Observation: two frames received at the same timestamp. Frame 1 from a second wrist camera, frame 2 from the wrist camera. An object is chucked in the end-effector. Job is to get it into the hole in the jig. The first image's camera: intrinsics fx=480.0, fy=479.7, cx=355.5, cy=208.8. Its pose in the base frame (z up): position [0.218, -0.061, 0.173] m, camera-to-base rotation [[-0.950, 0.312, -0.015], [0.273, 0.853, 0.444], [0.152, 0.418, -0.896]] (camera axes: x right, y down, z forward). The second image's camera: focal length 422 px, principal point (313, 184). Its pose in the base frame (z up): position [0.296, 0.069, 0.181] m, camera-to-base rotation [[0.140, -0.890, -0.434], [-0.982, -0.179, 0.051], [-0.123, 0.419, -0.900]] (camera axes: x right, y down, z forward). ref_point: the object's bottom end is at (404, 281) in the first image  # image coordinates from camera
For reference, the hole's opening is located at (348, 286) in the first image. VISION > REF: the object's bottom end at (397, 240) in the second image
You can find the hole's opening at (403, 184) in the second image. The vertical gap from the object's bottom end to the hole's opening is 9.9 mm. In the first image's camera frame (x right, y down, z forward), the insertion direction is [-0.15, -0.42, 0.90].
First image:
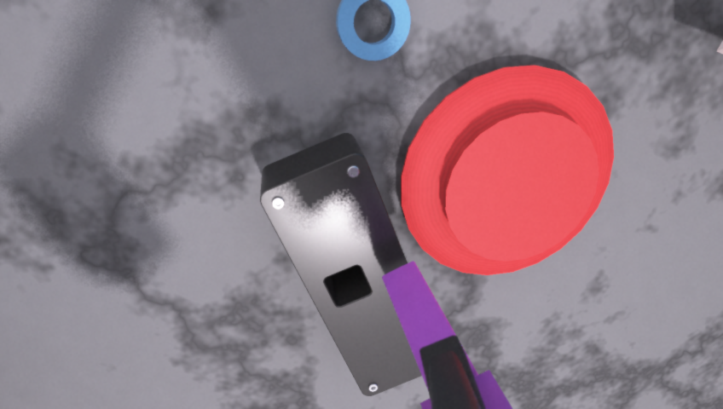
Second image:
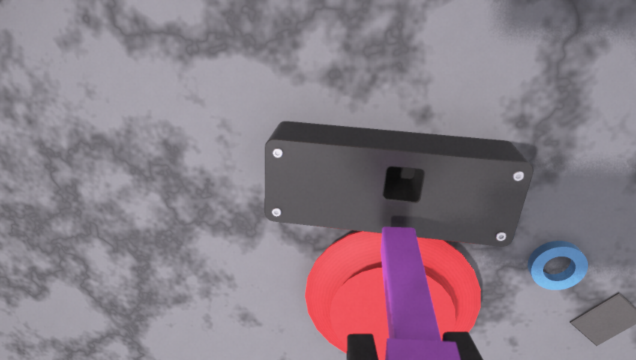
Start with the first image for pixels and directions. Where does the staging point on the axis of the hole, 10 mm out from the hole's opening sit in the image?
(352, 302)

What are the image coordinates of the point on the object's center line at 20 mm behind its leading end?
(420, 314)

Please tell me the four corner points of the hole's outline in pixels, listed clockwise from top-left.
(322, 279), (359, 264), (372, 293), (337, 308)

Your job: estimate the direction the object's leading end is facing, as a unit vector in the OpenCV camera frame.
[-0.16, -0.38, 0.91]

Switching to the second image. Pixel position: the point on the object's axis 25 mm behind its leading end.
(404, 280)

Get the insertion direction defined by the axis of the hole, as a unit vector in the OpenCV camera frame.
[0.12, -0.42, 0.90]

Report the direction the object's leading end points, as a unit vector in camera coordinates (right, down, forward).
[0.09, -0.44, 0.89]

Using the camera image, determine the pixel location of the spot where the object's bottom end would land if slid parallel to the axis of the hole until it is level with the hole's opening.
(396, 227)

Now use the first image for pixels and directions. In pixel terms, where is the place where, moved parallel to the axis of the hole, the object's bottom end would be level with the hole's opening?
(397, 266)

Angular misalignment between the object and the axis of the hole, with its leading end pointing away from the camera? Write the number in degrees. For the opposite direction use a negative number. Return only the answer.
2

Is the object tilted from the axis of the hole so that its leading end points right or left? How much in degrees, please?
1 degree left

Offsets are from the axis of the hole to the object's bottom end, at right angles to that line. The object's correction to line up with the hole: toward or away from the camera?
Away

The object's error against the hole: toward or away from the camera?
Toward

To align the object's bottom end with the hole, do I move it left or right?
left

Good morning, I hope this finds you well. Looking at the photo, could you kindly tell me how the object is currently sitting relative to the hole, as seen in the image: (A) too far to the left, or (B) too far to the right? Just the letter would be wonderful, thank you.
B

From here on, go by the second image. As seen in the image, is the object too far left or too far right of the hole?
Too far left

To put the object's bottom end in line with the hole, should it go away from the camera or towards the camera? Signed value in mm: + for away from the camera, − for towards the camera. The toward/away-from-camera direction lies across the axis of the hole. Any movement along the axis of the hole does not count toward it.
-19.2
